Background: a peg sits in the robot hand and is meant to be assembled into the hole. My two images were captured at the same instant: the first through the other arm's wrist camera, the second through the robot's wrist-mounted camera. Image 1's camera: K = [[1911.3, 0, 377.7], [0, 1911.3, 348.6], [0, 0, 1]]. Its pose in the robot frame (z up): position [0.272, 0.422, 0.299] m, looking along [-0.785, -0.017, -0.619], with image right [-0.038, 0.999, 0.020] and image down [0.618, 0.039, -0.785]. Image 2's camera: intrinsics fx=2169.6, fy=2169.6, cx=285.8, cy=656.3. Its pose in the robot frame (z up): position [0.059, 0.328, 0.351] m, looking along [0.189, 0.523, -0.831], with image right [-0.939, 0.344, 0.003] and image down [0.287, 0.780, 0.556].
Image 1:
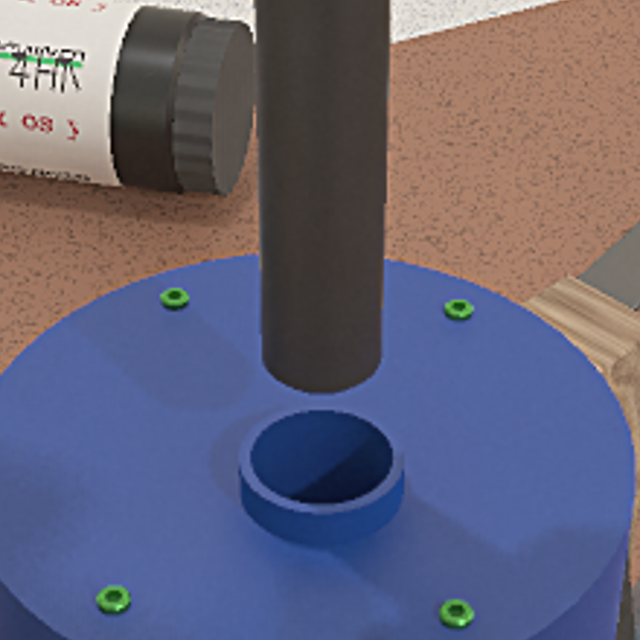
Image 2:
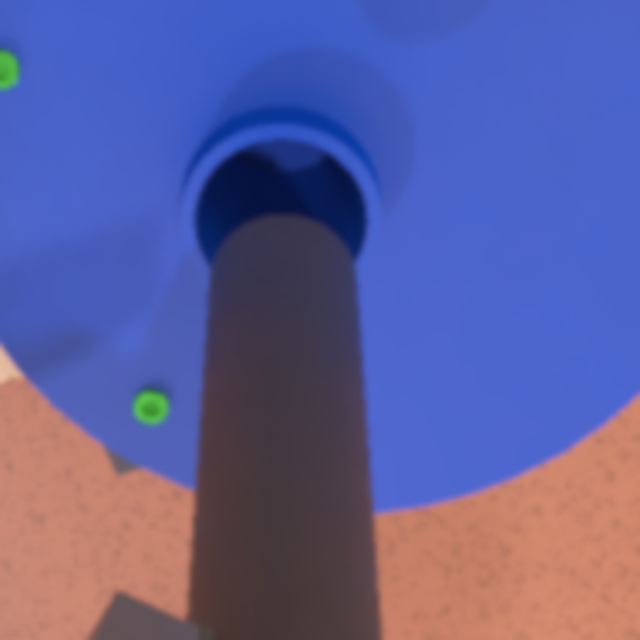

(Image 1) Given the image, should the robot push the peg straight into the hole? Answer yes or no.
Yes. It's lined up and straight, so guide it straight in.

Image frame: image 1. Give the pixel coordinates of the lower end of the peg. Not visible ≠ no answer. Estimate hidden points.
(321, 364)

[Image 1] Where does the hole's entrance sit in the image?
(321, 456)

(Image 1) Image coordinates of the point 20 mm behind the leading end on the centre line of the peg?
(322, 231)

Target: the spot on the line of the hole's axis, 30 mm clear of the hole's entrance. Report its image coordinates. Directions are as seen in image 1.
(322, 265)

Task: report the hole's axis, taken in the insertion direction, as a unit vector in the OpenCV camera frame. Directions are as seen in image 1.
[-0.02, 0.79, 0.62]

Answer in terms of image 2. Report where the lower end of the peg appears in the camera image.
(283, 278)

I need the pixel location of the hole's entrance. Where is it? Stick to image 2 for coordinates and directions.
(281, 222)

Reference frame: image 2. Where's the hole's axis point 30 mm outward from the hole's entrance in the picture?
(281, 347)

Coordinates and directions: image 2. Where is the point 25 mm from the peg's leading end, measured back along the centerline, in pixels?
(283, 393)

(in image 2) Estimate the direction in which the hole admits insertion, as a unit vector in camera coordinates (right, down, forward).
[0.00, -0.56, 0.83]

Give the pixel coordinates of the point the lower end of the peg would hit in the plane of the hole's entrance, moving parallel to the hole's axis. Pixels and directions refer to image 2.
(283, 221)

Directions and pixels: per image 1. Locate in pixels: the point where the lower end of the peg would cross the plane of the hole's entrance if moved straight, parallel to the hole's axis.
(321, 454)

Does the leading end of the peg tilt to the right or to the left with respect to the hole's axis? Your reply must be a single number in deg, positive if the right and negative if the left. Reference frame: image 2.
0
